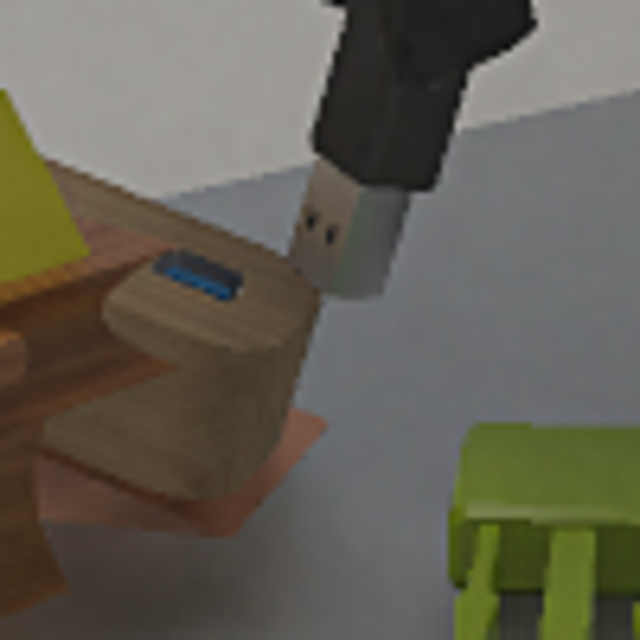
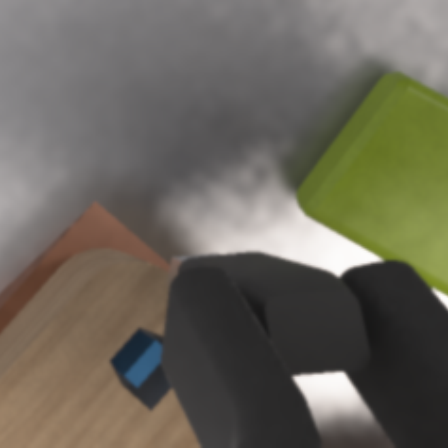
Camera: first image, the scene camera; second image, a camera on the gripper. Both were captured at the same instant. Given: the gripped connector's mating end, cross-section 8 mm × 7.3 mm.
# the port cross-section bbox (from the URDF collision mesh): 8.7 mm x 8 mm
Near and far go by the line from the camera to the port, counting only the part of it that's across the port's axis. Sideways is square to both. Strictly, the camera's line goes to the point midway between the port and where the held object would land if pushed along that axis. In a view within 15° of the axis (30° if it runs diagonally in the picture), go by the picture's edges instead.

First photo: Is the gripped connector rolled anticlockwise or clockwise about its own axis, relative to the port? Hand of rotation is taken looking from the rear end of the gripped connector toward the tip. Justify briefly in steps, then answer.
Across its tip, its midline runs from [305, 281] to [366, 284]
Matched to the port, that would run from [326, 292] to [346, 273]
So it's rolled about 41° clockwise
Answer: Clockwise

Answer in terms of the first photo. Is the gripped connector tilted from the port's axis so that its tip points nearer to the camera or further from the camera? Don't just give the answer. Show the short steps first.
If it were straight, the gripped connector would be seen about 68° from end-on
It's seen about 71° from end-on
Its rear end leans 71 - 68 = 3° further from the camera, so its tip points nearer to the camera
Answer: Nearer
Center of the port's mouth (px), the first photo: [201, 274]
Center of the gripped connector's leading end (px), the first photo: [336, 283]
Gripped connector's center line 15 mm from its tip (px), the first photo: [379, 139]
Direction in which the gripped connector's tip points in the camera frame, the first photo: [-0.27, 0.95, 0.14]
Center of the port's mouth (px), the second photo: [148, 365]
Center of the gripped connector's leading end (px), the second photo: [199, 283]
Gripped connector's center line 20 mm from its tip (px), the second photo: [253, 305]
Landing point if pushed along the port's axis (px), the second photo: [191, 279]
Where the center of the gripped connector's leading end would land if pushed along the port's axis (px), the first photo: [327, 312]

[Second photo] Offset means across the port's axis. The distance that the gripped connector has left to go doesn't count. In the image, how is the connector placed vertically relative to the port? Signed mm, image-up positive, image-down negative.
+12.8 mm

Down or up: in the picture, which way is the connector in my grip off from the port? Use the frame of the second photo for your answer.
up
